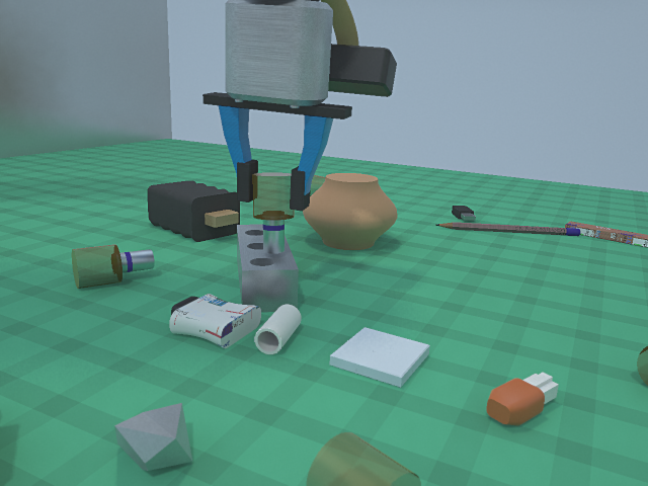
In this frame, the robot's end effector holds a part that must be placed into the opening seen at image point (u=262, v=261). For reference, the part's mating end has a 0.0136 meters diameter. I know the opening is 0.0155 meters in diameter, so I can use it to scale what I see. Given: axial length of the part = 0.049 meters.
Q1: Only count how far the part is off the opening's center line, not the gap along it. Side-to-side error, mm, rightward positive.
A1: 7 mm

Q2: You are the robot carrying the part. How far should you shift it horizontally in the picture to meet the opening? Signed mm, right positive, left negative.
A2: -7 mm

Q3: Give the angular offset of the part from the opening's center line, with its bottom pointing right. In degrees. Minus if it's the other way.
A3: +1.1

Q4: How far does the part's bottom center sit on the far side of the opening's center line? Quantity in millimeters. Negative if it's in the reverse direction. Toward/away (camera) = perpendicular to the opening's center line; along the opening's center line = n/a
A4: +13
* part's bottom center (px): [273, 251]
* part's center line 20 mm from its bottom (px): [273, 220]
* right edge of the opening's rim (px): [274, 262]
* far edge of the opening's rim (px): [262, 257]
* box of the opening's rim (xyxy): [249, 258, 274, 266]
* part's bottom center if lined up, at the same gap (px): [262, 257]
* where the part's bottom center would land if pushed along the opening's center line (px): [273, 255]
